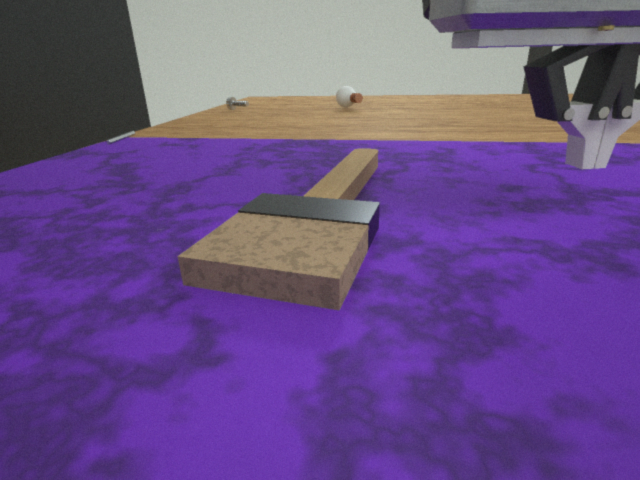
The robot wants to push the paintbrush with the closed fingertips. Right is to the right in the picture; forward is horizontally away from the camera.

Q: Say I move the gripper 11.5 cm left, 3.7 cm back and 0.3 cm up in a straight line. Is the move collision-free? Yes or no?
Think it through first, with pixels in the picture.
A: Path of the gripper's tip: [584, 165] to [331, 190]
Height above the table: 2.8 cm to 3.1 cm
Nothing is in the way.
Answer: Yes
